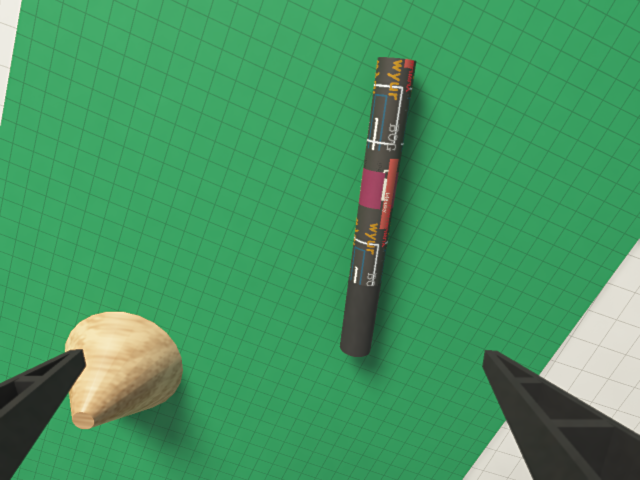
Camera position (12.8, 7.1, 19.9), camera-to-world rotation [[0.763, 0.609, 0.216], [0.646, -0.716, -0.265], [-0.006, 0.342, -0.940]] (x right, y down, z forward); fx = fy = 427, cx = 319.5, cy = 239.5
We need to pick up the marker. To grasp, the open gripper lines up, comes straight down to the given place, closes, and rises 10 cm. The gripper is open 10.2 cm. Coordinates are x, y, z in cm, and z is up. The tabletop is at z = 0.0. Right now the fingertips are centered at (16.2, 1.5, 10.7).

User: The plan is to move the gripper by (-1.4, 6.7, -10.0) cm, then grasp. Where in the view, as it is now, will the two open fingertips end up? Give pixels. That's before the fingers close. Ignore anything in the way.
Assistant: (257, 99) and (496, 98)

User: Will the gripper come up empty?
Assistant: No

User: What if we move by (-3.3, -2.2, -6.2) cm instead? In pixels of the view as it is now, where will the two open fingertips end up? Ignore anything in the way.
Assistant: (65, 251) and (326, 252)
